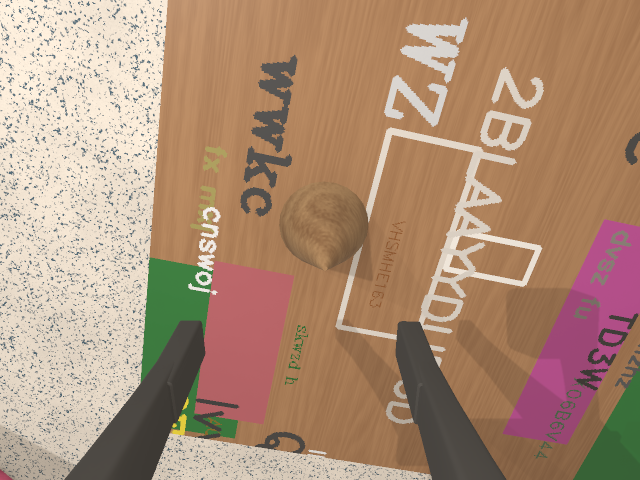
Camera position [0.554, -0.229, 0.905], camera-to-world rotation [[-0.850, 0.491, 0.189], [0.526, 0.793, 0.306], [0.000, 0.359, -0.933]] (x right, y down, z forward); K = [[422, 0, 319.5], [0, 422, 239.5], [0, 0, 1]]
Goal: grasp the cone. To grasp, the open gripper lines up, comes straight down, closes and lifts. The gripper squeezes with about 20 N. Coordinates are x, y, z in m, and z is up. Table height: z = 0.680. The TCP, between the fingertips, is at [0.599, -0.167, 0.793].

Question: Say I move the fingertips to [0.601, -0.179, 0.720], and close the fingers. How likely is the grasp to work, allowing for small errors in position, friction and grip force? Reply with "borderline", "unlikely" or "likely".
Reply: unlikely

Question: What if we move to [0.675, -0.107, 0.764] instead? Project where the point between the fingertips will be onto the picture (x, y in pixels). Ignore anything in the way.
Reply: [234, 471]
